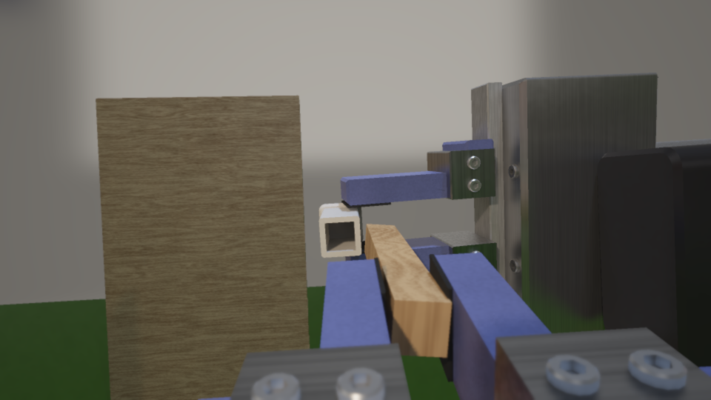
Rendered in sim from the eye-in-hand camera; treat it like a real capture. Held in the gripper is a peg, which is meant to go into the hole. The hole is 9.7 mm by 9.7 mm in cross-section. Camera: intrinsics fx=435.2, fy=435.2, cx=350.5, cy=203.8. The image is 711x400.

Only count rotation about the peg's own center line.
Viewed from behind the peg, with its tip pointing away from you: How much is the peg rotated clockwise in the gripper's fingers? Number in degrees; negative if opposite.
+7
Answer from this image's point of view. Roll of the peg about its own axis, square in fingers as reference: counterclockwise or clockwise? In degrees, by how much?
7 degrees clockwise
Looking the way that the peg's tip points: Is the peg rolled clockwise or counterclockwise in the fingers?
clockwise
